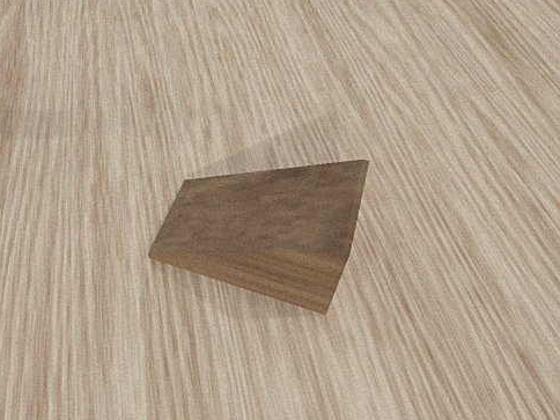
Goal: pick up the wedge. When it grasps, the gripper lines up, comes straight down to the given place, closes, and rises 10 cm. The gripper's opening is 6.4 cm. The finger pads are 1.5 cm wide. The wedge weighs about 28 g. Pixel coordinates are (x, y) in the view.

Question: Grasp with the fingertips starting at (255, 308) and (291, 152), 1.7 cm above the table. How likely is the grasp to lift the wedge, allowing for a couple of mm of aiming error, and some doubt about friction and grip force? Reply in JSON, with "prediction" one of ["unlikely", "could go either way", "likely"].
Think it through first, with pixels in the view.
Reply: Way in: clear.
The fingers overlap it by 1.4 cm from their tips.
Width at the pads: 3.5 cm
Once gripped, the pads press on it head-on.
Weight: about 28 g
Center of mass: (276, 230), 0.0 cm horizontally from the middle of where it's gripped
The pads can hold that.
Answer: {"prediction": "likely"}
